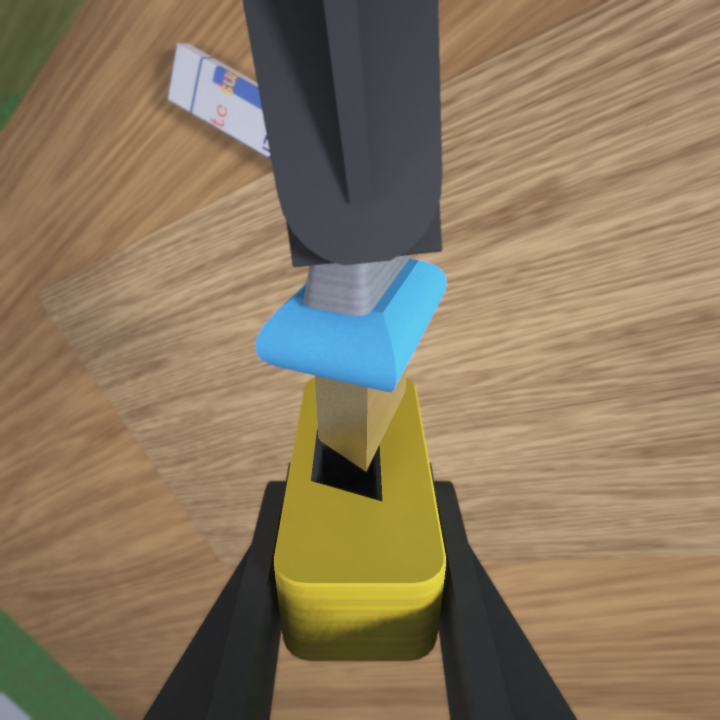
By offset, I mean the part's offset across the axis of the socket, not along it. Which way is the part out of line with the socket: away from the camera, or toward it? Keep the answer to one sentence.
It is out of line toward the camera.

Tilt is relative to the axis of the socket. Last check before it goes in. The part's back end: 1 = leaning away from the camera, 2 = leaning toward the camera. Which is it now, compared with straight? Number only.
2

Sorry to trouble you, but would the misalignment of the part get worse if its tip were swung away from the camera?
Yes

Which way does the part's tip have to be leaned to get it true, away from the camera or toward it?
Toward

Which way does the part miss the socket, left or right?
right

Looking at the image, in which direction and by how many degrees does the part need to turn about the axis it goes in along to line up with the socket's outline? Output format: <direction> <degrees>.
counterclockwise 20
